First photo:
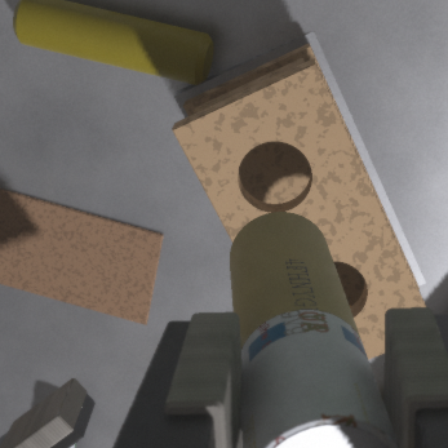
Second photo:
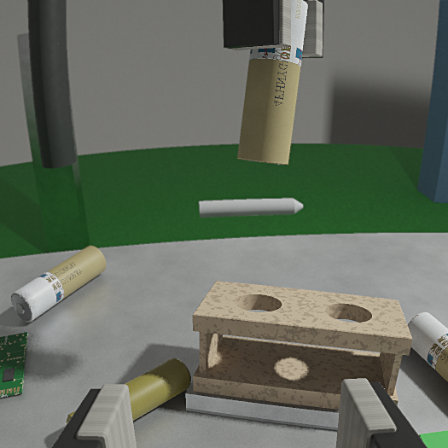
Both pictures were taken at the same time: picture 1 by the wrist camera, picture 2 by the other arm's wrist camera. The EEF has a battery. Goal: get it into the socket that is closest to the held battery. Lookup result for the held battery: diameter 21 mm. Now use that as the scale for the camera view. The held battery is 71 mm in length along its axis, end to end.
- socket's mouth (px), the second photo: (258, 302)
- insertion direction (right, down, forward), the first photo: [-0.06, -0.34, 0.94]
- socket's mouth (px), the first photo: (275, 177)
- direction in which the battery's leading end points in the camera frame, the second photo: [-0.11, 0.92, 0.38]
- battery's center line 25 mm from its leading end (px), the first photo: (291, 315)
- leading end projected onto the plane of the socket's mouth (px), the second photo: (255, 301)
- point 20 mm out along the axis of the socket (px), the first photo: (275, 200)
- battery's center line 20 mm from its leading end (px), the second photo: (268, 114)
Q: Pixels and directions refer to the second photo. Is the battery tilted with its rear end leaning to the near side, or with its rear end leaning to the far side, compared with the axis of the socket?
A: far side
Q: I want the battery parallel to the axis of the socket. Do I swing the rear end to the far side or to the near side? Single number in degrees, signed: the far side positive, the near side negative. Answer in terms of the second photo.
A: -3
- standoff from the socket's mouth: 62.5 mm
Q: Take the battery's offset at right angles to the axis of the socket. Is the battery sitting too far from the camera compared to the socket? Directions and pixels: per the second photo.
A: Yes
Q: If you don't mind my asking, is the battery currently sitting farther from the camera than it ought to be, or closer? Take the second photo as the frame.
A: farther
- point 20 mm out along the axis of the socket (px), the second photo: (260, 260)
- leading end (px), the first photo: (279, 257)
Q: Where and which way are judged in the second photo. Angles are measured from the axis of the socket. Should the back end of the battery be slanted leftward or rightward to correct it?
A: It should be slanted leftward.
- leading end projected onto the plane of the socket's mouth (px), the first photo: (277, 170)
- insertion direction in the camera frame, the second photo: [-0.04, 0.90, 0.42]
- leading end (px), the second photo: (262, 161)
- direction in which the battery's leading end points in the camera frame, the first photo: [-0.14, -0.38, 0.92]
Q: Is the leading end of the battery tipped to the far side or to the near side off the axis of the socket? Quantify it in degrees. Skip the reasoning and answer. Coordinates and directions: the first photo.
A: 2 deg to the near side
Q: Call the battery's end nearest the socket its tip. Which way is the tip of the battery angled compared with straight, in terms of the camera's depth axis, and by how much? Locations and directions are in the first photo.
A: Toward the camera, 2°
